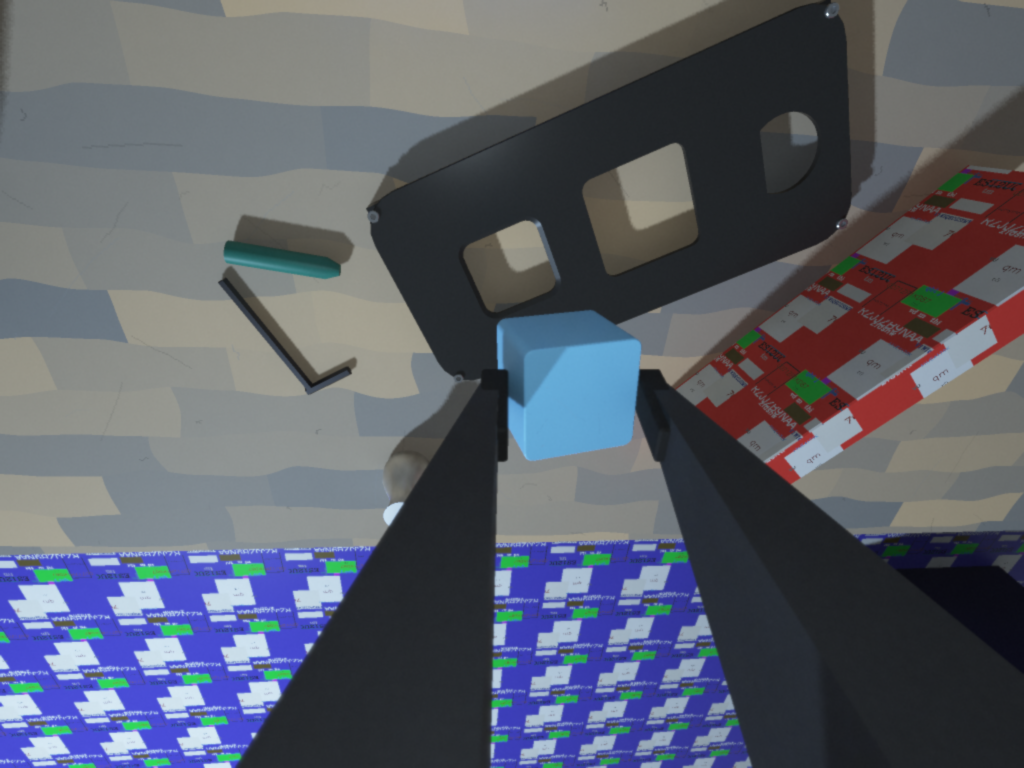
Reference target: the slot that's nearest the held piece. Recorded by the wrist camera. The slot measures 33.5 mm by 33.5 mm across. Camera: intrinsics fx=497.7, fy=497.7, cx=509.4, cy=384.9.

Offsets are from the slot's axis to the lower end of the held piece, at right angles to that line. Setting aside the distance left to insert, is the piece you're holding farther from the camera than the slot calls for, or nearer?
Nearer
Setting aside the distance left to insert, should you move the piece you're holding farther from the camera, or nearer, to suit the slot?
Farther
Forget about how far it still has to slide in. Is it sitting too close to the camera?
Yes
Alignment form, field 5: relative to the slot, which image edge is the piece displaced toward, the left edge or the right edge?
Right edge
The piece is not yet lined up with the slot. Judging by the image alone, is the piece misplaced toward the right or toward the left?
Toward the right
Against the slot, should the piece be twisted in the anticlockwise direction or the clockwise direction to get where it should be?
anticlockwise
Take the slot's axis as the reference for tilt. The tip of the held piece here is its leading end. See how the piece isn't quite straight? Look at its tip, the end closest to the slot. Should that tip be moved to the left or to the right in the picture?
Right
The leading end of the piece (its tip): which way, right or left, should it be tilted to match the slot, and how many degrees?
Right, 11°
